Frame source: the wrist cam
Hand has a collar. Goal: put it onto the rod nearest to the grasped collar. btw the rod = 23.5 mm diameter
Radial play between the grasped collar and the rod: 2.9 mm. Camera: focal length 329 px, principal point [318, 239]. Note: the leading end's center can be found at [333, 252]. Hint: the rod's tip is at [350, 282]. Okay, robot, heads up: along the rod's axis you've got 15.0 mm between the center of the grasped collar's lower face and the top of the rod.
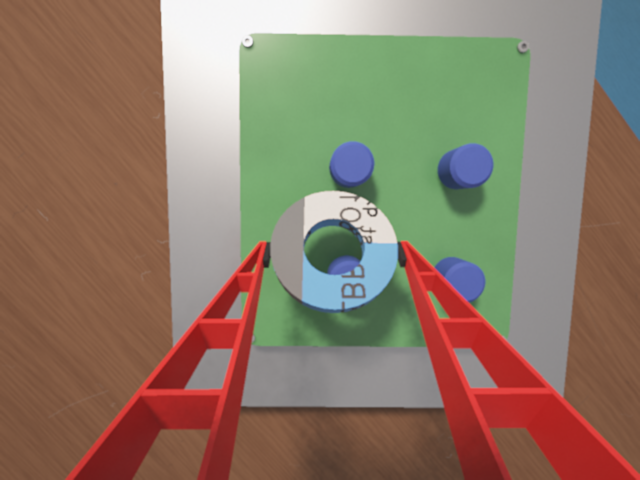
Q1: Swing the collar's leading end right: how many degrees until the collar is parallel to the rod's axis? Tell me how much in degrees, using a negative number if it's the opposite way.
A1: 0.3
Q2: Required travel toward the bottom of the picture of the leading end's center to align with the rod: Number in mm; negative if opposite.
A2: 18.9
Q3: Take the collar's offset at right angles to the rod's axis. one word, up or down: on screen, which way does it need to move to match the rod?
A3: down
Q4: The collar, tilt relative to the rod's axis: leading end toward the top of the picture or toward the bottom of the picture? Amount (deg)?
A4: 29.9° down
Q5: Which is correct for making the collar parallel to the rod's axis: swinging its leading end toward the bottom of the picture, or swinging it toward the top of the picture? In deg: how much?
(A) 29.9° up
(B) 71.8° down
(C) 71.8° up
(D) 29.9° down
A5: A
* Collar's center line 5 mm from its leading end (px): [333, 248]
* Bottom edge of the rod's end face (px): [349, 299]
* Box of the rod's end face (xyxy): [332, 265, 367, 299]
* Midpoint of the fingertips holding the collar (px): [333, 245]
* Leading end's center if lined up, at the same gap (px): [353, 289]
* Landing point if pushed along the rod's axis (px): [331, 248]
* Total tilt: 29.9°
